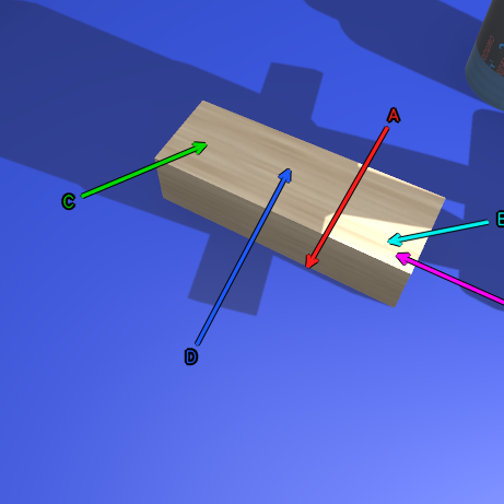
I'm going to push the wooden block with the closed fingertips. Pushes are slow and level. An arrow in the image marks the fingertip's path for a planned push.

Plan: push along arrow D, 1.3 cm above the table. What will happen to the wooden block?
It slides, and turns clockwise by about 30° (seen from above).
